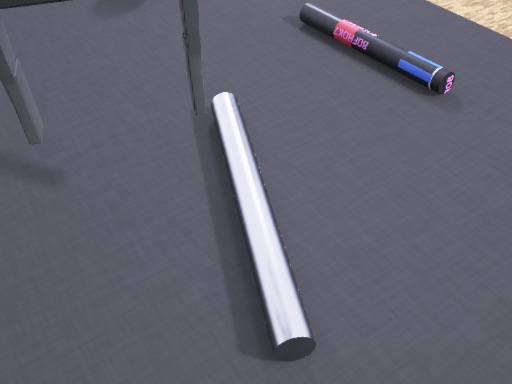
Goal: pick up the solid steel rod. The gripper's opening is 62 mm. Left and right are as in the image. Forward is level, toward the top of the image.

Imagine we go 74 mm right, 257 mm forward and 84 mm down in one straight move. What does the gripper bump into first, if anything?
The marker
